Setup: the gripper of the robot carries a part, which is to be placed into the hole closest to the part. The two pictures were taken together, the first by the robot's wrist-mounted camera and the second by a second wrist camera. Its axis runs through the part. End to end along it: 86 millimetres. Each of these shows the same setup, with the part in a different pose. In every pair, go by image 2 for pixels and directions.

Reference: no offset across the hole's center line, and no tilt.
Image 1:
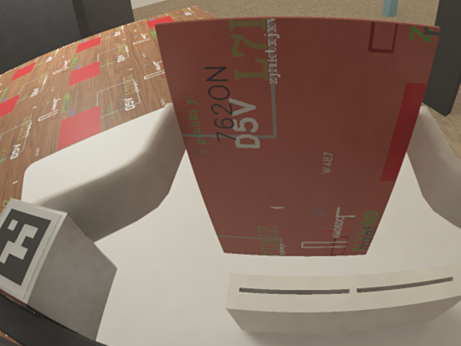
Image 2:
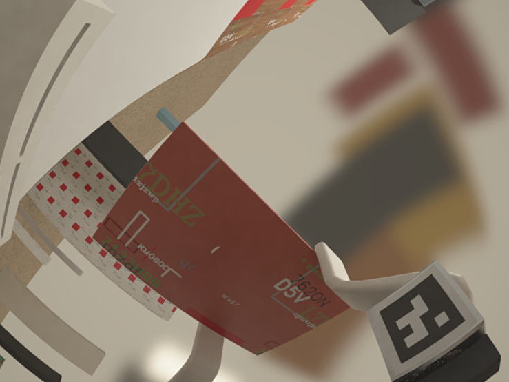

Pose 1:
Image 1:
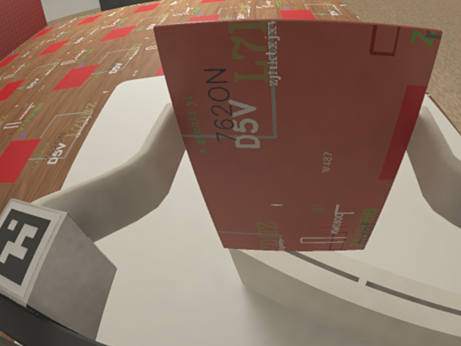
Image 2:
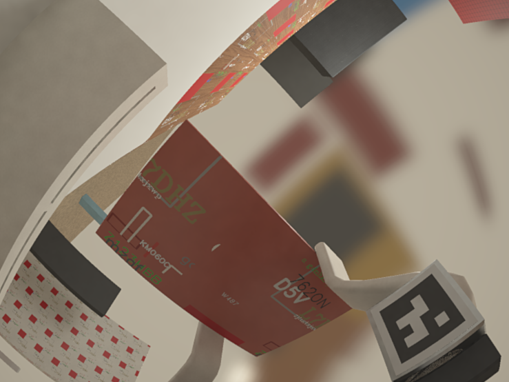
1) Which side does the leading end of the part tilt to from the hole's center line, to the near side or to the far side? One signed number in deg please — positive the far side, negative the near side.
+1

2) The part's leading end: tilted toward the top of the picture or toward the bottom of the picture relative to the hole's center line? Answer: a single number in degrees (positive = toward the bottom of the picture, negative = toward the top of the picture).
-1
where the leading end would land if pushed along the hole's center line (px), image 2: [90, 142]

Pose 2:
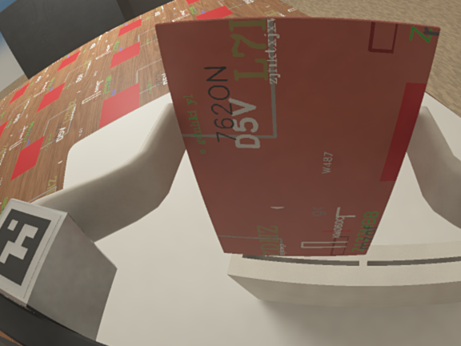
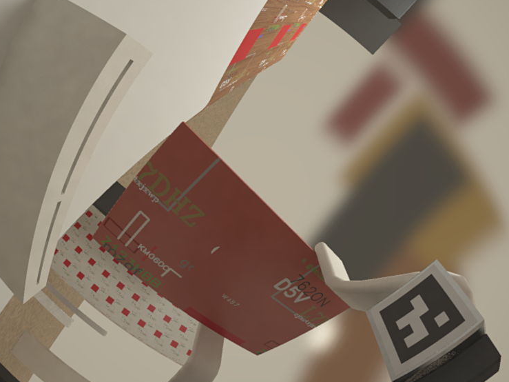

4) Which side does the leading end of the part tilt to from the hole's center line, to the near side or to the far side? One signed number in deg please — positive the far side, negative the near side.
-10

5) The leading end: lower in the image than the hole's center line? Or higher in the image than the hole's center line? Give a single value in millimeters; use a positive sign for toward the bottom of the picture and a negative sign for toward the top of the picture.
+5.8

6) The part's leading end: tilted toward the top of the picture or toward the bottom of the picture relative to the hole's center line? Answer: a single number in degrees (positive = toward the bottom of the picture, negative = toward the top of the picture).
-5
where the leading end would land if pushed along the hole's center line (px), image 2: [73, 140]
